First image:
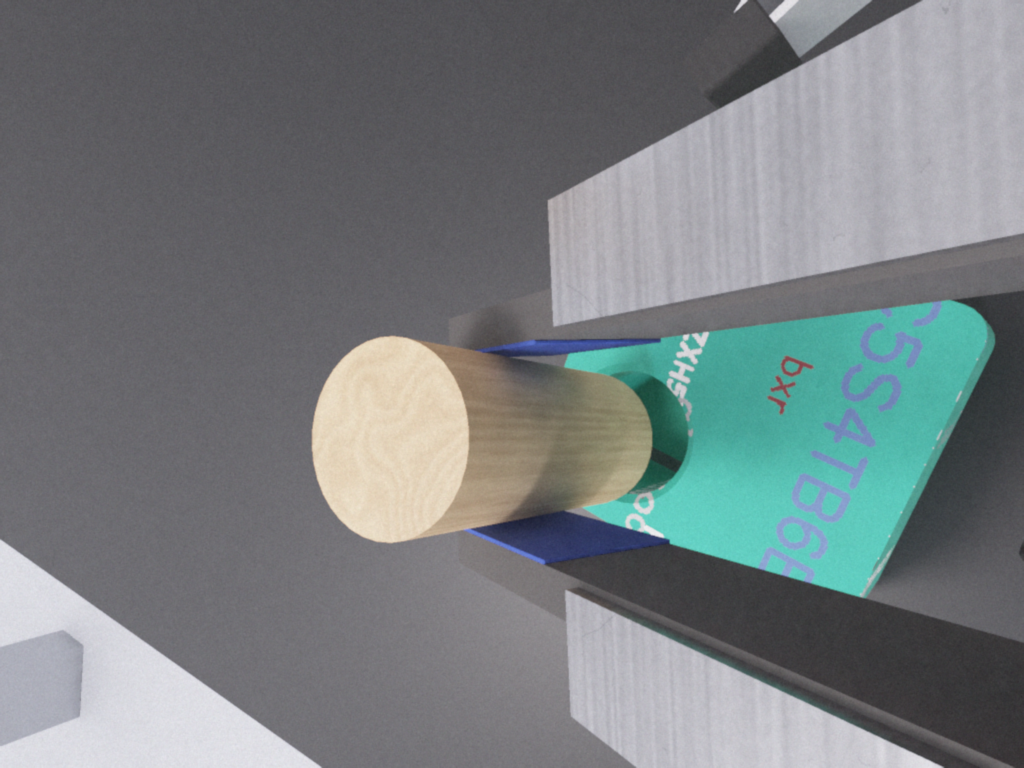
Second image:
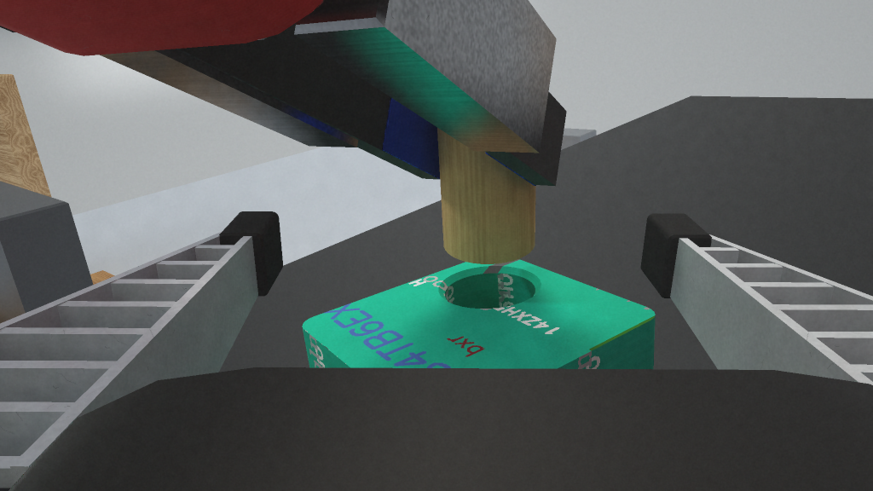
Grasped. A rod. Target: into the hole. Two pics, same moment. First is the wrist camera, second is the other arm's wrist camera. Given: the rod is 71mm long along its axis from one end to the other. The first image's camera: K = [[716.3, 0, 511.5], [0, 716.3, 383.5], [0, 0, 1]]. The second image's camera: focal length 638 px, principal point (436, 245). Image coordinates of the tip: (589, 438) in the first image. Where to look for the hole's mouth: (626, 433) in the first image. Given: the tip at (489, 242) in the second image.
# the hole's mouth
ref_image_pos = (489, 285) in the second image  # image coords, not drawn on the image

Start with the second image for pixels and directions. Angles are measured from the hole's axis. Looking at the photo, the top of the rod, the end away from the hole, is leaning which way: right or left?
right
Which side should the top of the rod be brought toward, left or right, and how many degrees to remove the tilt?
Left, 2°
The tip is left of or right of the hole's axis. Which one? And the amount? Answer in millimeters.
0.8 mm right
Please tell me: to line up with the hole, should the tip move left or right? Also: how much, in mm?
0.8 mm left
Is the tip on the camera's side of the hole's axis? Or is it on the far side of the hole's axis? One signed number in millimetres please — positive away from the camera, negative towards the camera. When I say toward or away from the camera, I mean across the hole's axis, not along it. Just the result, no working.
+1.7
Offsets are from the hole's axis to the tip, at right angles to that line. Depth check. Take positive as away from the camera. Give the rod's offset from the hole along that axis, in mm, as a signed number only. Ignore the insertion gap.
+1.7
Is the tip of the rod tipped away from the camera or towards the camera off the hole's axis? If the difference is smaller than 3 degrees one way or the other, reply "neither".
away
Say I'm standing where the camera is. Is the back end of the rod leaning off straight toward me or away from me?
Toward
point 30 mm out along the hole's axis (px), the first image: (563, 444)
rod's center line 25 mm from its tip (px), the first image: (537, 438)
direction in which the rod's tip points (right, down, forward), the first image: [0.52, 0.06, 0.85]
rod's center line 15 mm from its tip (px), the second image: (488, 201)
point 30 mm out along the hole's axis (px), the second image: (483, 201)
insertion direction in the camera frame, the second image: [0.09, 0.93, 0.35]
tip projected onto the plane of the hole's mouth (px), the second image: (491, 283)
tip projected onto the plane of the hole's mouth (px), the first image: (619, 433)
